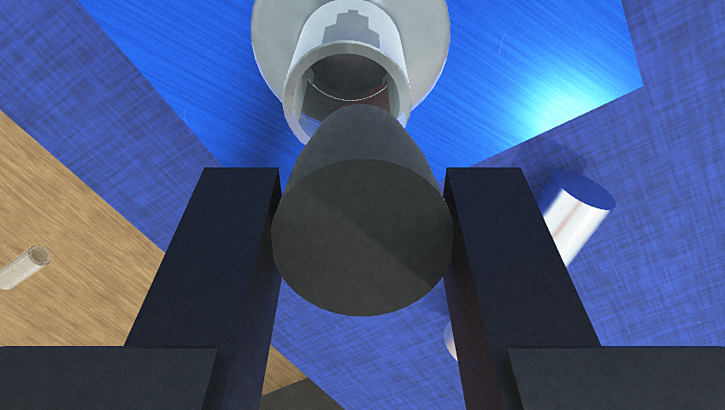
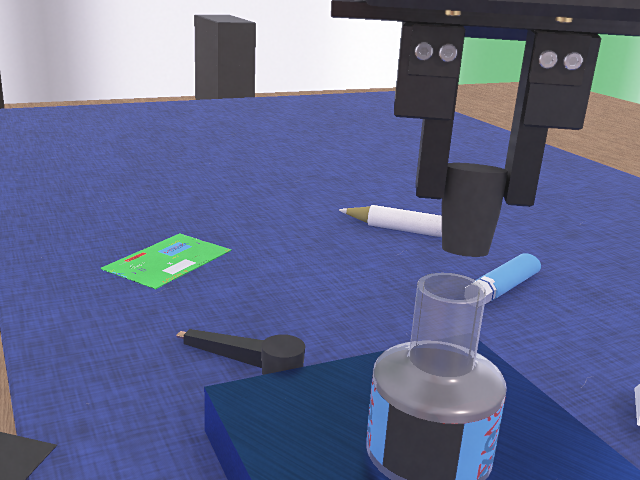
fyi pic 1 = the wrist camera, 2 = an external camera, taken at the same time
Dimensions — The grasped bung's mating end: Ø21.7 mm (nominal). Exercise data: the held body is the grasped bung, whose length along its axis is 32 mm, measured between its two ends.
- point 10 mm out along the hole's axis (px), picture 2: (454, 263)
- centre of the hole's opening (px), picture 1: (346, 105)
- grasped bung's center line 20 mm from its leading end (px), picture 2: (471, 199)
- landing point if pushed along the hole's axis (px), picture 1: (360, 111)
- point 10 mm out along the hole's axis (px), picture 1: (345, 127)
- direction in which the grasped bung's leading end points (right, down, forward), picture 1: [-0.01, -0.46, 0.89]
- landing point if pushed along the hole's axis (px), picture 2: (459, 289)
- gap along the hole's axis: 16.5 mm
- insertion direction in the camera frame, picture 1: [0.00, -0.59, 0.81]
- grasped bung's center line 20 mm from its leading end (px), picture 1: (361, 201)
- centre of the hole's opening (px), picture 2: (451, 286)

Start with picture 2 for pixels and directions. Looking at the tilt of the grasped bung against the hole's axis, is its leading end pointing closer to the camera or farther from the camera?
closer

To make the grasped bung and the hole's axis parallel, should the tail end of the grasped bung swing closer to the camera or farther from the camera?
closer
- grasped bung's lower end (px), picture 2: (465, 250)

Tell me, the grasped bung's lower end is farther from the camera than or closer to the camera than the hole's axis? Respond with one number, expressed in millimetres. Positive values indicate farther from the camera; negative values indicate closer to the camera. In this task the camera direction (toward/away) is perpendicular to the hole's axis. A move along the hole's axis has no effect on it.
-1.0
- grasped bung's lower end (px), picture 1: (360, 151)
